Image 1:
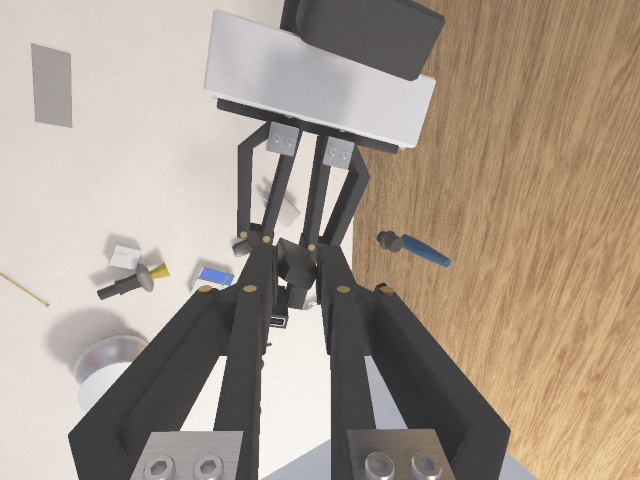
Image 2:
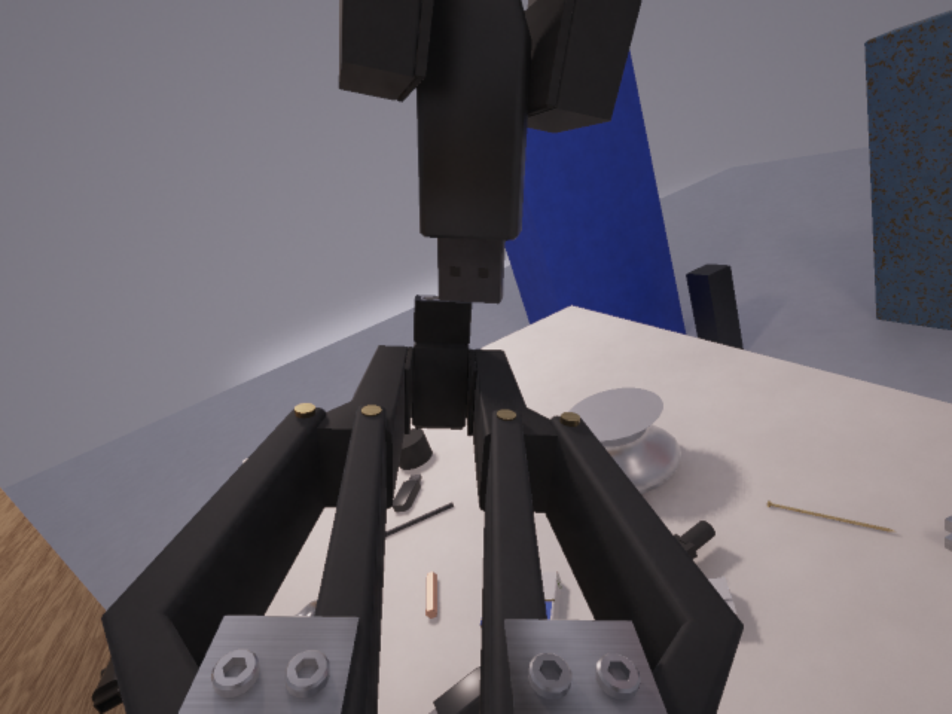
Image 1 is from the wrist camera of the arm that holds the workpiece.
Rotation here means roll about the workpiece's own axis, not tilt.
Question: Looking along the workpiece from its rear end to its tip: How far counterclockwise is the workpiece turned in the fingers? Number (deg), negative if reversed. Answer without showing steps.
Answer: -25
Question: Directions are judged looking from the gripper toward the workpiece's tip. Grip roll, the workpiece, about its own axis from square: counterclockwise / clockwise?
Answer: Clockwise
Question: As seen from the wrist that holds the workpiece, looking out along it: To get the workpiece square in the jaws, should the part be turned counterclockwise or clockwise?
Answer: Counterclockwise
